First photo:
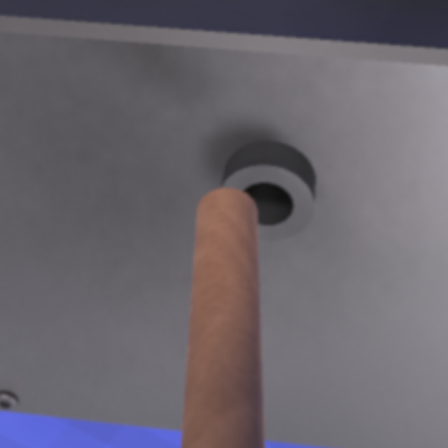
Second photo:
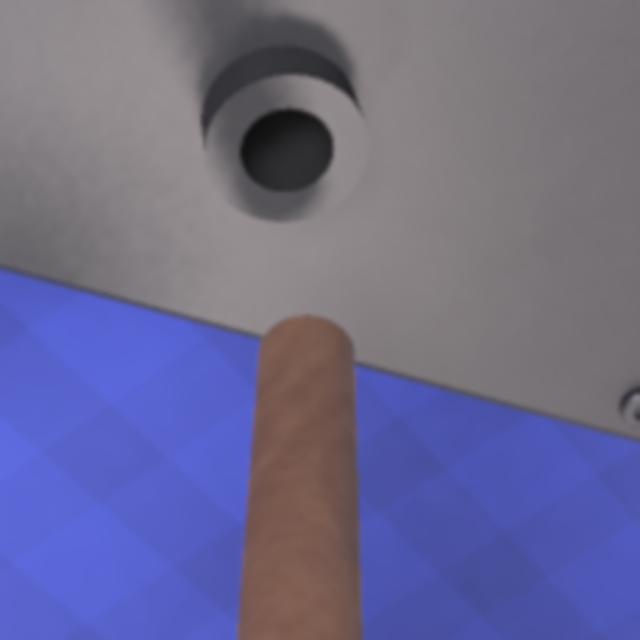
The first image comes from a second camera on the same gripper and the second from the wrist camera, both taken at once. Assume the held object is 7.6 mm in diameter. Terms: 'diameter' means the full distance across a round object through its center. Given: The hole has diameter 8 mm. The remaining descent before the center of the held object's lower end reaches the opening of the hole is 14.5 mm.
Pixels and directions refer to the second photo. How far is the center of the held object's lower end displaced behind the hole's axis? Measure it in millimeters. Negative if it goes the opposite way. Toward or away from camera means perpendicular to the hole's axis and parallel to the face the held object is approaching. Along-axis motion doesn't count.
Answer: 10.4

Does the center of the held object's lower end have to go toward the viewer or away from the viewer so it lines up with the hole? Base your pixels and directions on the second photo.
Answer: Toward

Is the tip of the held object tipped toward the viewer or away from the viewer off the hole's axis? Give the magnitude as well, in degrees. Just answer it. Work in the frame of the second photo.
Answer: Away, 1°

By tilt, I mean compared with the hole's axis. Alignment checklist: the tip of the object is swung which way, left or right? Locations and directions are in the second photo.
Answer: right

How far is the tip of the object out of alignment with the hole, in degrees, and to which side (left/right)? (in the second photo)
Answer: 7 degrees, right
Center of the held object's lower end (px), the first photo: (226, 212)
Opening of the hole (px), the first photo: (266, 204)
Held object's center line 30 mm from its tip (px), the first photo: (223, 405)
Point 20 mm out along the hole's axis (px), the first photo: (251, 305)
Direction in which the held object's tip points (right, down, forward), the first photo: [-0.01, -0.46, 0.89]
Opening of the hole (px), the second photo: (287, 150)
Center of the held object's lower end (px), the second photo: (306, 355)
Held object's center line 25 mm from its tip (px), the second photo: (300, 593)
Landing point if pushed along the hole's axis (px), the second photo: (288, 257)
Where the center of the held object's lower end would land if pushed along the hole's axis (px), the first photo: (240, 146)

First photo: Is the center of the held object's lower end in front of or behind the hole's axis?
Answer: In front

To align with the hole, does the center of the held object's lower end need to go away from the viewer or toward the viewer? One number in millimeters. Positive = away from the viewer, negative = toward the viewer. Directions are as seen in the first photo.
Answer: 9.2
